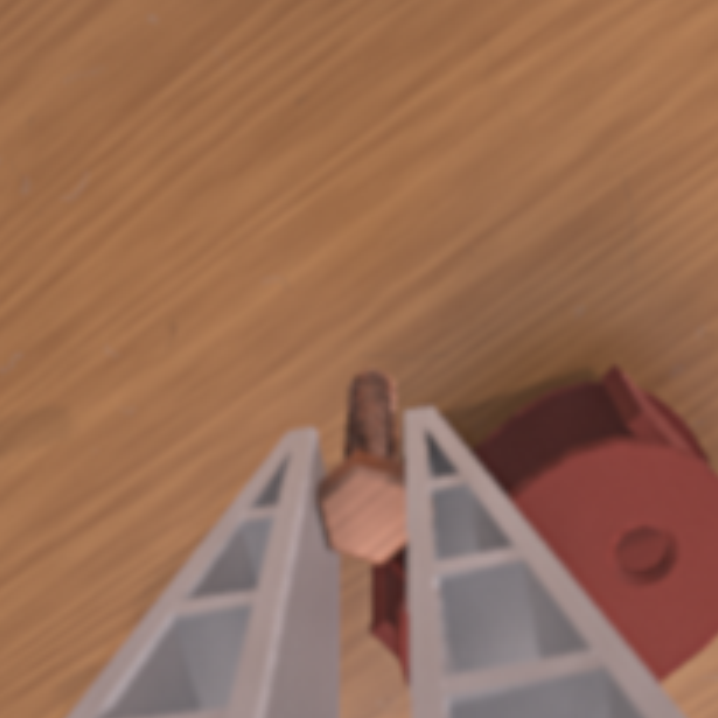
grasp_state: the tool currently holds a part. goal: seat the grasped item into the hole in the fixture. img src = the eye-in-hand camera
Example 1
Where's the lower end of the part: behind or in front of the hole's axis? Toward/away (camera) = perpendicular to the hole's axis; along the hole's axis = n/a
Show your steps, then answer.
Tip at (372, 391), hole at (643, 554)
Gap along the axis ≈ 2.8 mm
Pushed straight in, it lands at (372, 383)
Its miss has a component of 233.3 px toward the viewer
Scale that way ≈ 7.02 px/mm
Offset = 233.3 / 7.02 = 33.2 mm
=> in front
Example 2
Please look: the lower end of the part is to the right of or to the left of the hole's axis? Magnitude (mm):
28.9 mm left
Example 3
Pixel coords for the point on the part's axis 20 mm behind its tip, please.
(370, 450)
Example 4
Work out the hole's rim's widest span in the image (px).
55
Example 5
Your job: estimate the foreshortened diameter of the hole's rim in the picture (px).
48
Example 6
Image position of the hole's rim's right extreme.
(669, 547)
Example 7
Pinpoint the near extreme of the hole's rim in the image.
(638, 530)
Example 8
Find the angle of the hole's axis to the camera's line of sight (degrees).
29
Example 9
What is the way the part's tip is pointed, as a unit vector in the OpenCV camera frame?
[0.01, -0.25, 0.97]
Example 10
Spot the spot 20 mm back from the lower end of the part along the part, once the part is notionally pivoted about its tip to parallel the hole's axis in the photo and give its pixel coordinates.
(370, 450)
